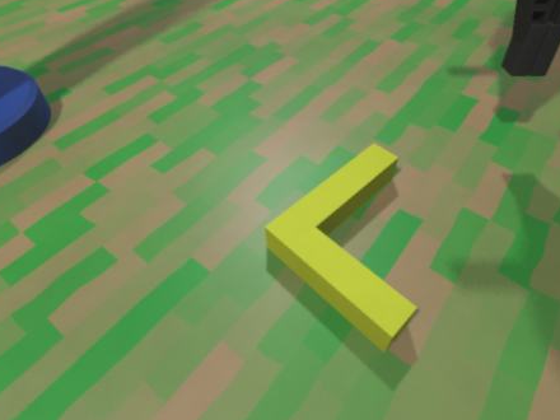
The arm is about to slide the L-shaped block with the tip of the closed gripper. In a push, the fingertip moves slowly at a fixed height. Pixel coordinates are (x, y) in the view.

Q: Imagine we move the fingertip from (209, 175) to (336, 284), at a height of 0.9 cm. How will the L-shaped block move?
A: It slides, and turns counterclockwise by about 45° (seen from above).
